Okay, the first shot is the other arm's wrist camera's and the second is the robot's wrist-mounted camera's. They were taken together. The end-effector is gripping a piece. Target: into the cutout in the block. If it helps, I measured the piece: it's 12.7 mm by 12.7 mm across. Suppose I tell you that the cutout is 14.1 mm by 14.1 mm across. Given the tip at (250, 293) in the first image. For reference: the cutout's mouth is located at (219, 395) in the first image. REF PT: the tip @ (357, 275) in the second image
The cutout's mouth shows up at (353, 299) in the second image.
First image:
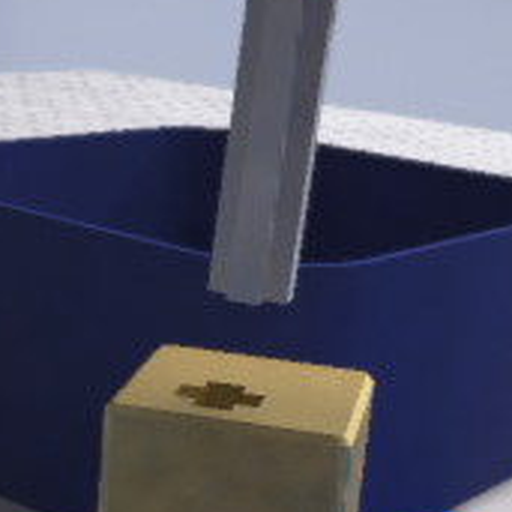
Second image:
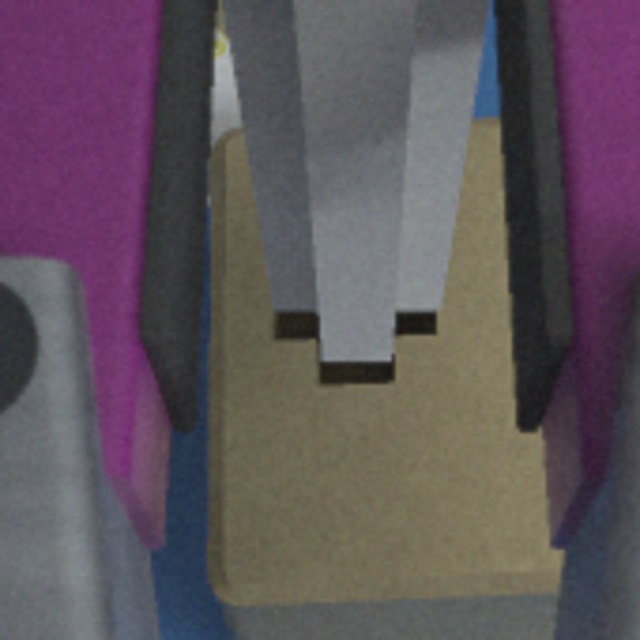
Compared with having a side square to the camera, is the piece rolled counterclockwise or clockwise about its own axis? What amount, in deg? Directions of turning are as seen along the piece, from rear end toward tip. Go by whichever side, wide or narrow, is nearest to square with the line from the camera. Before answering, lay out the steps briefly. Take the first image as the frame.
Across its tip, its midline runs from (211, 286) to (289, 300)
Square to the camera, that would run from (210, 288) to (290, 299)
So it's rolled about 10° clockwise
So: Clockwise, 10°

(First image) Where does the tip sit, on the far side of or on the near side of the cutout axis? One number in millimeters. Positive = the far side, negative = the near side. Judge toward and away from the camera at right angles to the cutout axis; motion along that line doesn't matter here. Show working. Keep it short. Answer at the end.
The first image: tip at (250, 293), cutout at (219, 395)
The second image: tip at (357, 275), cutout at (353, 299)
Let g be the gap along the axis, d the offset away from the first image's camera, and s the offset to the right in the first image
s ≈ 3.4 mm
In the first image it looks 16.5 mm out along the axis: 0.95 g + 0.31 d = 16.5
In the second image it looks 0.3 mm across the axis (right is positive): 0.98 d + 0.19 s = 0.3
Solving: g = 17.5 mm, d = -0.4 mm
So: -0.4

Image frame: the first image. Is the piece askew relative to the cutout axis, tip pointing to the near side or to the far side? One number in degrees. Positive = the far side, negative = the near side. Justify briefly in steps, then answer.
If it were straight, the piece would be seen about 76° from end-on
It's seen about 76° from end-on
Its rear end leans 76 - 76 = 0°
So: 0

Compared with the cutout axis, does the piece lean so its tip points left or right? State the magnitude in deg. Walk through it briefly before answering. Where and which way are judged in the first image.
Tip at (250, 293)
30 mm back along its center line: (277, 102)
If it were straight, that would be at (269, 101)
The difference has a component of 8.6 px right
At about 6.63 px/mm, that's 8.6 / 6.63 = 1.3 mm
Its rear end leans asin(1.3 / 30) = 2° that way, so its tip points left
So: Left, 2°
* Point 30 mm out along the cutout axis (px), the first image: (236, 212)
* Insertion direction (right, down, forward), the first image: [-0.07, 0.95, 0.32]
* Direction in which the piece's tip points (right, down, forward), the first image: [-0.12, 0.94, 0.33]
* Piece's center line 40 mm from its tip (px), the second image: (356, 85)
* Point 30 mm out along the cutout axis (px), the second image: (353, 172)
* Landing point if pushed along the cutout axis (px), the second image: (357, 339)
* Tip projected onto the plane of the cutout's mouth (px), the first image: (240, 398)

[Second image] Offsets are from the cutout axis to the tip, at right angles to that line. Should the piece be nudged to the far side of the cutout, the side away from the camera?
Yes
